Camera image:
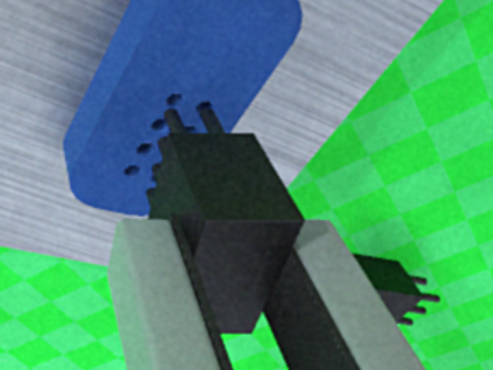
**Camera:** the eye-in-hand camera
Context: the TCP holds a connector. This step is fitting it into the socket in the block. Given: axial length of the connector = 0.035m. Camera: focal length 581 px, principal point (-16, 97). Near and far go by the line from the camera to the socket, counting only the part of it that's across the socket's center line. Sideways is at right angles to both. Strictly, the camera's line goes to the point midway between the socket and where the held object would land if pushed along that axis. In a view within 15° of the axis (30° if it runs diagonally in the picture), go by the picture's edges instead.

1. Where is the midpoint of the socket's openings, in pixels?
(167, 141)
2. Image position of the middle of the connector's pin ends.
(178, 154)
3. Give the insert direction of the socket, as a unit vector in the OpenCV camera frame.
[-0.01, -0.59, 0.81]
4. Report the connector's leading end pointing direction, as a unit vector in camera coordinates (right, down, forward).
[0.00, -0.58, 0.81]
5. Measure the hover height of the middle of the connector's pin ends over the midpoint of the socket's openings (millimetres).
11.0 mm
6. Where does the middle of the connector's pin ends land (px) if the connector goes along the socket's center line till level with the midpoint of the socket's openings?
(165, 125)
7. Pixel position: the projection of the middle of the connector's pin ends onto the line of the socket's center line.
(179, 171)
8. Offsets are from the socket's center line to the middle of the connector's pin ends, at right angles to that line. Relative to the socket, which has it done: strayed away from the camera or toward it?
toward
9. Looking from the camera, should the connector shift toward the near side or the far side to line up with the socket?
Far side
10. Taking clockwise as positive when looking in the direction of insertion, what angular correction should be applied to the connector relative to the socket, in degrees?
16°
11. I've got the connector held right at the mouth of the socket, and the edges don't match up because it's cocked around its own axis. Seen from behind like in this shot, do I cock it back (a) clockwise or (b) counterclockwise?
a
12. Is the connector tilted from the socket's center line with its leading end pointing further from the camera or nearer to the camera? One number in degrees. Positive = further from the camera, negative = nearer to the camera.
1
